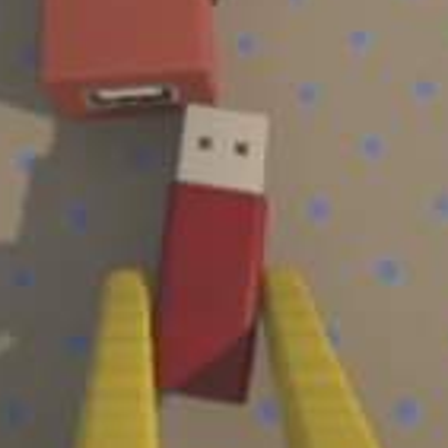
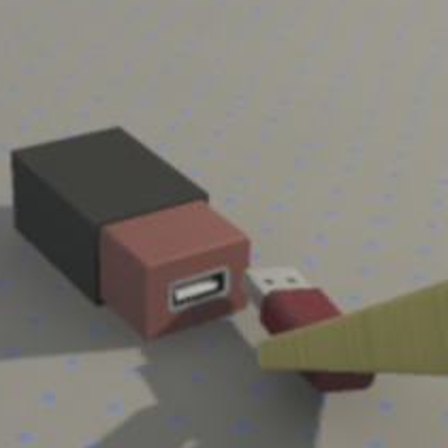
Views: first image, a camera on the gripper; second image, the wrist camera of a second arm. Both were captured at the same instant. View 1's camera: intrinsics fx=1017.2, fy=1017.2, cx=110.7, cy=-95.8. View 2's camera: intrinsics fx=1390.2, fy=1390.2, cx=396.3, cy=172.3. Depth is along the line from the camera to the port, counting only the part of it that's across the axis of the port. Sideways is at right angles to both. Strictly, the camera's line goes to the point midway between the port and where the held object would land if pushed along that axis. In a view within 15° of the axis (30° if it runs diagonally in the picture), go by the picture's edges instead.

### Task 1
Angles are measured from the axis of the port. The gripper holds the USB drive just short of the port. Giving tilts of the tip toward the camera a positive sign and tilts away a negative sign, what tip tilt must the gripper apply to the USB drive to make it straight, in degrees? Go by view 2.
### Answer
+6°
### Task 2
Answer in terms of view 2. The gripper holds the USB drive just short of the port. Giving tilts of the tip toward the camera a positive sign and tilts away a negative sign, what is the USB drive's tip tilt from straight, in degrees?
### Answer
-6°
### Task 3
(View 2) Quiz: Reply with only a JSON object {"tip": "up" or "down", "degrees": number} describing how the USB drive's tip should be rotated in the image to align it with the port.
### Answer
{"tip": "down", "degrees": 8}
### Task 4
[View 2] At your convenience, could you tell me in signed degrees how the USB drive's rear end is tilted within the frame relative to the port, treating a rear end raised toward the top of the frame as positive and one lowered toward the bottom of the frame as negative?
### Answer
-8°
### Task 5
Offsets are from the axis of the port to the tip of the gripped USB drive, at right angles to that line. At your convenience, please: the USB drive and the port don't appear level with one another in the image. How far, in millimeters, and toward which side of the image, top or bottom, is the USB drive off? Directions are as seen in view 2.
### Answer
Toward the top, 10.8 mm
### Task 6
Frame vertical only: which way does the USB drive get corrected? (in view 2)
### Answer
Toward the bottom
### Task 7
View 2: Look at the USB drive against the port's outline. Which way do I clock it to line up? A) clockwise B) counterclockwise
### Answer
B
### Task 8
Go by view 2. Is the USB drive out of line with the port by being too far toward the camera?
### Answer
No
